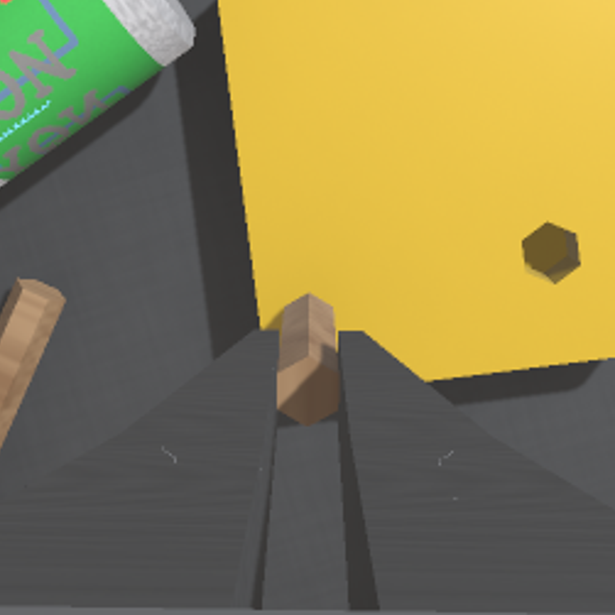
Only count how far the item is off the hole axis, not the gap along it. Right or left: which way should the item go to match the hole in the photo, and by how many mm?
Right, 45.2 mm
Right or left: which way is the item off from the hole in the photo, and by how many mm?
Left, 45.2 mm
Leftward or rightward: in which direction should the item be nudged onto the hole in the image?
Rightward
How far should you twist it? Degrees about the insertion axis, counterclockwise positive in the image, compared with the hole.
+8
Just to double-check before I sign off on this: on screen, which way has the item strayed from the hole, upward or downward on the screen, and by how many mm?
Downward, 12.7 mm
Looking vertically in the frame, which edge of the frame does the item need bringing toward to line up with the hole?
The top edge
